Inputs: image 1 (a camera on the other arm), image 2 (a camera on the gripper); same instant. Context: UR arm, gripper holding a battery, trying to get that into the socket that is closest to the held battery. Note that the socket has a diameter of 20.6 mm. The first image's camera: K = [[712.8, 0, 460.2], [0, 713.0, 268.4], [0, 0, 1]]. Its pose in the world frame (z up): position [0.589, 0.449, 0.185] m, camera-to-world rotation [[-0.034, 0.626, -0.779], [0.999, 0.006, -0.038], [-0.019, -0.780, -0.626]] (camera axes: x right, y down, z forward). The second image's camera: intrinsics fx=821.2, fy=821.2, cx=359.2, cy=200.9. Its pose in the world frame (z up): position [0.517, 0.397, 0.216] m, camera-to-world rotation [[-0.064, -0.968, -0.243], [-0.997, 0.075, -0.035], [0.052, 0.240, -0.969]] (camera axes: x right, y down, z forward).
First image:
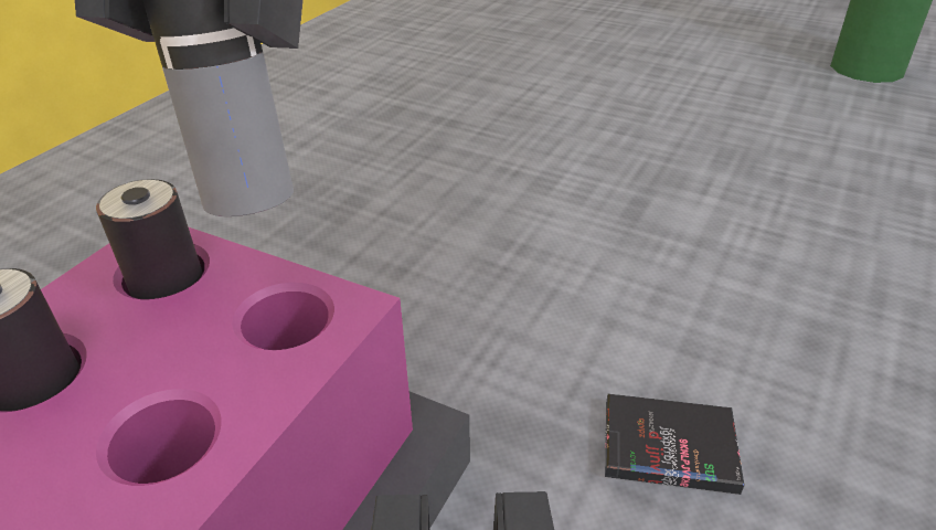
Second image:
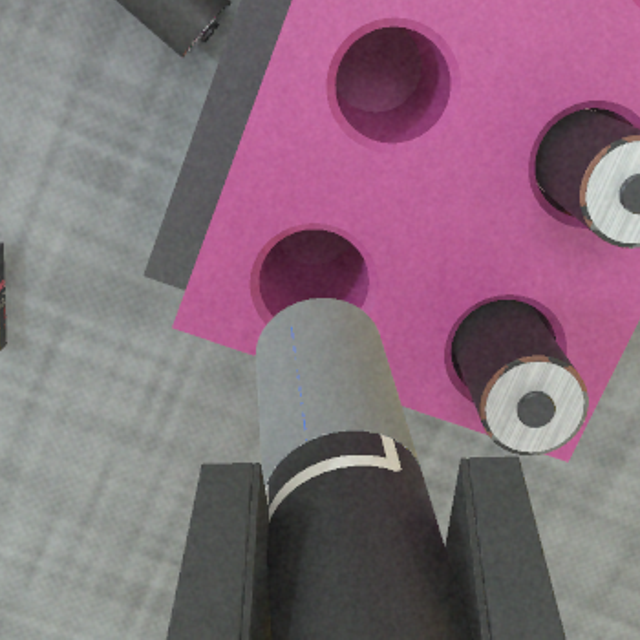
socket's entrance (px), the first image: (283, 314)
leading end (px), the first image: (249, 199)
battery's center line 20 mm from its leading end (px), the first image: (224, 103)
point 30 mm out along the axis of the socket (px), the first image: (258, 208)
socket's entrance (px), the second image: (314, 285)
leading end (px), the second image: (318, 351)
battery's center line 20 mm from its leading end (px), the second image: (335, 443)
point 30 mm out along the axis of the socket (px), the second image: (313, 352)
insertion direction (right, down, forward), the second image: [-0.05, -0.24, 0.97]
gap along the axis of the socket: 33 mm
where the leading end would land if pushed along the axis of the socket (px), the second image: (318, 275)
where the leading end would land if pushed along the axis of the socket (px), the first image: (278, 319)
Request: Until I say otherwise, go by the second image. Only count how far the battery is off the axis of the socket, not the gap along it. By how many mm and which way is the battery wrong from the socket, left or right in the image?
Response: 1 mm right
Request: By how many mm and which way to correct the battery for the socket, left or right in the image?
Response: 1 mm left
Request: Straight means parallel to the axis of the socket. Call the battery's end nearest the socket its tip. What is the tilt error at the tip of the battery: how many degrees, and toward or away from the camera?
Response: 10° toward the camera
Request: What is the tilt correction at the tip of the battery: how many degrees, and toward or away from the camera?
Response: 10° away from the camera
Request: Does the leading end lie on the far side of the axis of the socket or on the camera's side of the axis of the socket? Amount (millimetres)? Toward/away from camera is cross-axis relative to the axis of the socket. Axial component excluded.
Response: 2 mm to the camera's side
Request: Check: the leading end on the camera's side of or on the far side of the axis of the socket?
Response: camera's side
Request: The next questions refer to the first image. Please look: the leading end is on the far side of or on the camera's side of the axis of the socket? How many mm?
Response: 1 mm to the camera's side
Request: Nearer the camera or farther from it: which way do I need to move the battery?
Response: Farther from it.
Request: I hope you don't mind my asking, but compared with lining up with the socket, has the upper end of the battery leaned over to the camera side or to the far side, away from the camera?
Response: Far side
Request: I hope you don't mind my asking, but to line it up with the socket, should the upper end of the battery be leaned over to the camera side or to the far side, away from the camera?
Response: Camera side
